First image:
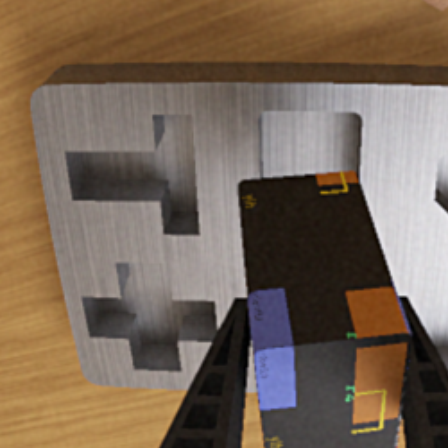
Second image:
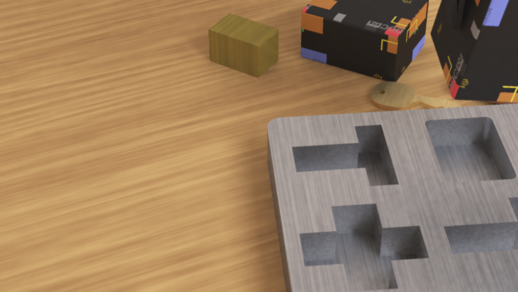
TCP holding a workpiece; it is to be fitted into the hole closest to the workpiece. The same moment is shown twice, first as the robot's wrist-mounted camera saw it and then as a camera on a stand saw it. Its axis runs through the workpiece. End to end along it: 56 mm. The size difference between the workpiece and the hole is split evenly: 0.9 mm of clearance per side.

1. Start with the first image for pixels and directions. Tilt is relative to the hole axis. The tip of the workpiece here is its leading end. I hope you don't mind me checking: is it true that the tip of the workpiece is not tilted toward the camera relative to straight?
No

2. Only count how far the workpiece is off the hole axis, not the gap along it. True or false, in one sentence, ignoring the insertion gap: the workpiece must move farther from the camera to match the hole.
True, it must move farther from the camera.

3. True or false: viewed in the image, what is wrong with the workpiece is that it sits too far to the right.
False

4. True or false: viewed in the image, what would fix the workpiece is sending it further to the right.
True

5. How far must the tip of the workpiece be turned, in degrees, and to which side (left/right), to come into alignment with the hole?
8 degrees, right
